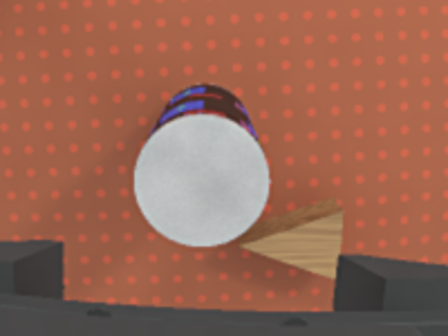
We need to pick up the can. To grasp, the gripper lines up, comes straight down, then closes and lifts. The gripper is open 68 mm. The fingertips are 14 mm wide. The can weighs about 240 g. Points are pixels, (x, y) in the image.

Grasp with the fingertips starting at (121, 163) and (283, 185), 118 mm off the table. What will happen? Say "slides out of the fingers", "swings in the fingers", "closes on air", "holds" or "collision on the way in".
holds
